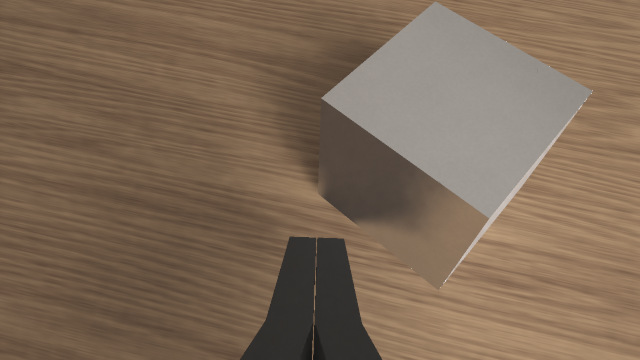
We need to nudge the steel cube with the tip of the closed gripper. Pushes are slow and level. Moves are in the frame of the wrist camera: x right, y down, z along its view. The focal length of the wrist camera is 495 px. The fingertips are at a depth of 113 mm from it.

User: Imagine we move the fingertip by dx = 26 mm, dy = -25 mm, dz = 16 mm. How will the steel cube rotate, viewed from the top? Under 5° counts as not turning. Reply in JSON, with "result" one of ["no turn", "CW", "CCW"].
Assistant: {"result": "no turn"}

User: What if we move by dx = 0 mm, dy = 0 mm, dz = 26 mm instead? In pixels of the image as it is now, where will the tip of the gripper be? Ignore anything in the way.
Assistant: (316, 251)

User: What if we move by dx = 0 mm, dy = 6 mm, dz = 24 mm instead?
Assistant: (316, 272)

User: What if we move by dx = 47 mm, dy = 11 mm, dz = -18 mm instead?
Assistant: (558, 343)

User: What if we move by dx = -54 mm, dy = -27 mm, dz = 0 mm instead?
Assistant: (80, 147)

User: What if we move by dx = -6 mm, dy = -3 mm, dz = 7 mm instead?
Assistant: (292, 249)
